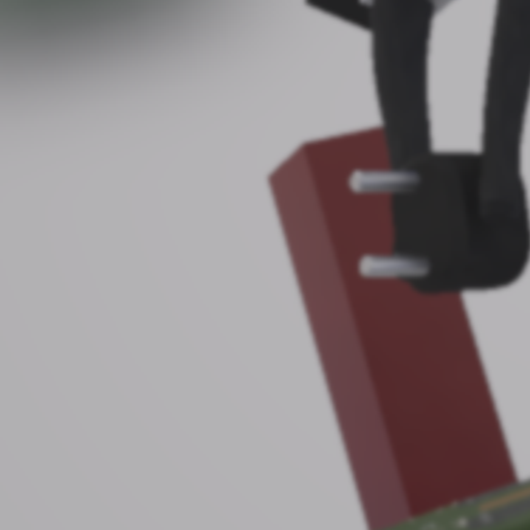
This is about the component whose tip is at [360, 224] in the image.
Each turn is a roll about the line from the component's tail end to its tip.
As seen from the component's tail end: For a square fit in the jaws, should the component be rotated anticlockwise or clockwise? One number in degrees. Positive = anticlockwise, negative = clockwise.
-13
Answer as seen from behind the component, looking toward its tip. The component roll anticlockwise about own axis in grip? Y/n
Yes
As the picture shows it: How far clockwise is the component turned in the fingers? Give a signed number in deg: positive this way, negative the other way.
13
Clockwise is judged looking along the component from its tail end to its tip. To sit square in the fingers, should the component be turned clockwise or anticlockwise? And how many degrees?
Clockwise, 13°
